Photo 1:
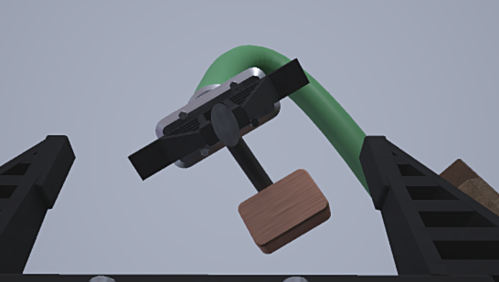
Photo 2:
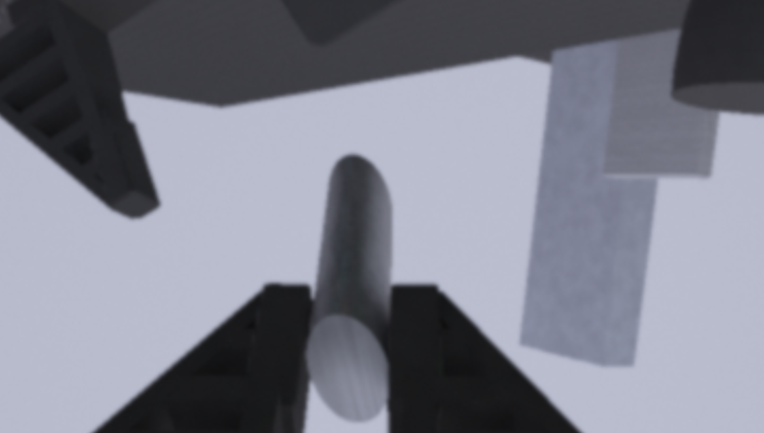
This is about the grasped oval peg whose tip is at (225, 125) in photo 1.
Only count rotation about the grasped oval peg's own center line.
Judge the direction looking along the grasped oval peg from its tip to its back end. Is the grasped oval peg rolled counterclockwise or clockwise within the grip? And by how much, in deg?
Clockwise, 8°

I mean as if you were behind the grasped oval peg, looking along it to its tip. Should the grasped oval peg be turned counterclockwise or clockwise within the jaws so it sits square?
Clockwise

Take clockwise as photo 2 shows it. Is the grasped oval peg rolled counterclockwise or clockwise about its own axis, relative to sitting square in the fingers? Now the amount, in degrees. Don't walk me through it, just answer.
Counterclockwise, 8°

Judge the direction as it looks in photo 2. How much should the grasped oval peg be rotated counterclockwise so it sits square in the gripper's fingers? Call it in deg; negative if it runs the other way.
-8
